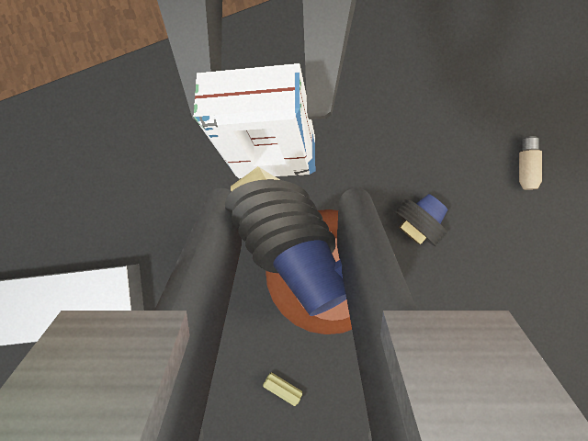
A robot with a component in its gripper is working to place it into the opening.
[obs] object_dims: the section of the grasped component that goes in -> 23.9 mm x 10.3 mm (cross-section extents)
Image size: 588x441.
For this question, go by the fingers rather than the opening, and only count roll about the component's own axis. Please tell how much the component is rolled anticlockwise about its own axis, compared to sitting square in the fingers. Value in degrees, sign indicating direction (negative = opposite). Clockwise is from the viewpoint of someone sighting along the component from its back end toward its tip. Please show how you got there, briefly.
Across its tip, its midline runs from (248, 194) to (273, 175)
Square in the fingers, that would run from (246, 192) to (275, 178)
So it's rolled about 23° anticlockwise
Final answer: 23
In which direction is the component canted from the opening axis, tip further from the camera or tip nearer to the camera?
Further
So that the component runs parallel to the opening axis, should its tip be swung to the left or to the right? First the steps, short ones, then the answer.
Tip at (260, 185)
30 mm back along its center line: (310, 269)
If it were straight, that would be at (258, 284)
The difference has a component of 51.3 px to the right
At about 3.54 px/mm, that's 51.3 / 3.54 = 14.5 mm
Its back end leans asin(14.5 / 30) = 29° that way, so its tip points to the left
Final answer: Right
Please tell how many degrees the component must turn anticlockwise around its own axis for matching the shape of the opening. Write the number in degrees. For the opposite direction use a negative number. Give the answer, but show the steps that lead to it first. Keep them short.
Across its tip, its midline runs from (248, 194) to (273, 175)
Matched to the opening, that would run from (246, 193) to (274, 177)
So it's rolled about 14° anticlockwise
Final answer: -14
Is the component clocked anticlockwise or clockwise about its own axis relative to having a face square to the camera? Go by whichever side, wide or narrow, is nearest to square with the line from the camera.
Anticlockwise
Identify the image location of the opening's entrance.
(261, 149)
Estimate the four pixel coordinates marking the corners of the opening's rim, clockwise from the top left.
(233, 130), (271, 128), (286, 164), (253, 166)
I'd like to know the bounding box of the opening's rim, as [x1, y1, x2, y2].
[233, 128, 286, 166]
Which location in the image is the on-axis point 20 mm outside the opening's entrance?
(260, 210)
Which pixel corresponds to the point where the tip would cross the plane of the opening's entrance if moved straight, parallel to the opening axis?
(261, 149)
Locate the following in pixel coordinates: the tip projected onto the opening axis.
(261, 185)
